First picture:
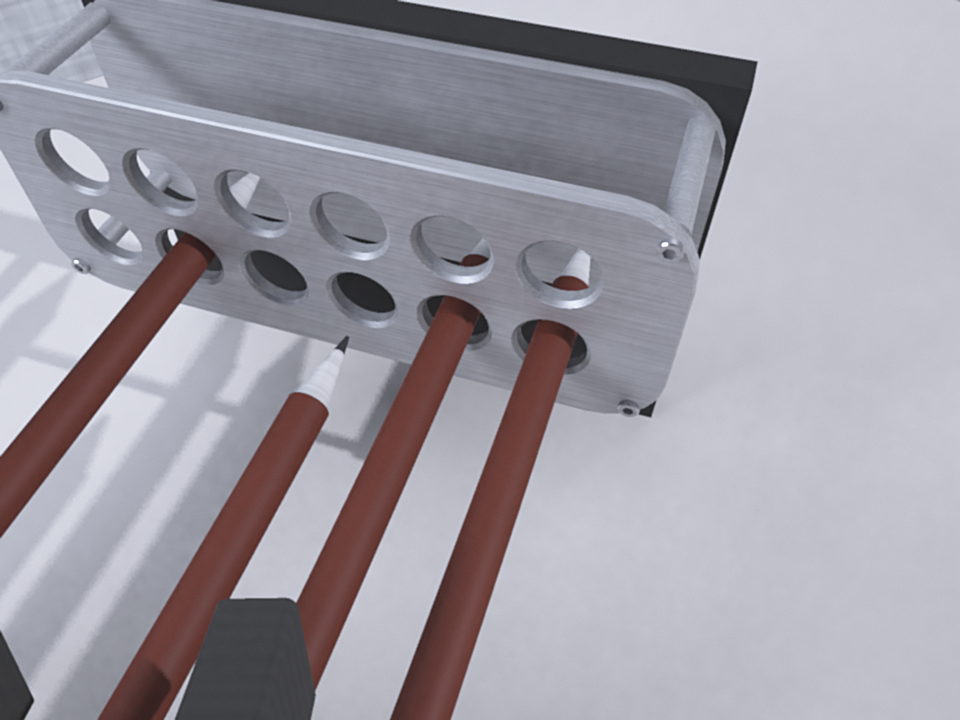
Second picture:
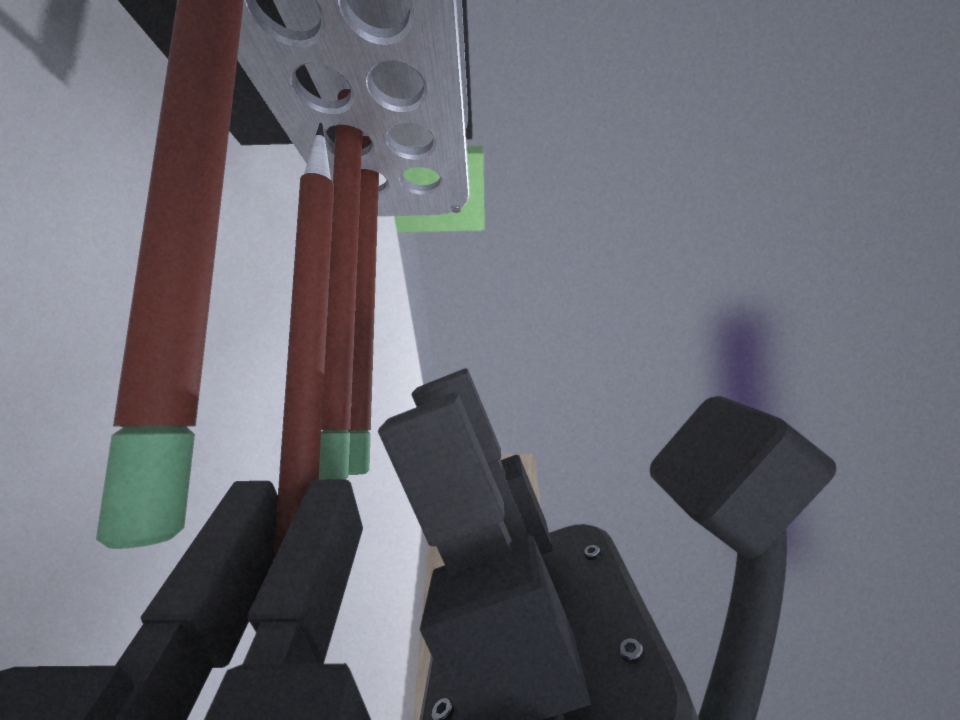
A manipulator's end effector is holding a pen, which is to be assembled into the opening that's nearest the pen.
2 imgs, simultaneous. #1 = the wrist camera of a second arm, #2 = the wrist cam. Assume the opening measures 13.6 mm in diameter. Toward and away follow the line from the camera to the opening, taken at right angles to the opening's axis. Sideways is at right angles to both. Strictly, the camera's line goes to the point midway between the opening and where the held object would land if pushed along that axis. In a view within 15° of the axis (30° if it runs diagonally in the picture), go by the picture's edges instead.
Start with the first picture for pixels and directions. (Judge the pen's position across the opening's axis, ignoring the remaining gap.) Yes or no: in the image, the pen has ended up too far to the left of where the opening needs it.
No
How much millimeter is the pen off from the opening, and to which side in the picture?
1.1 mm to the right
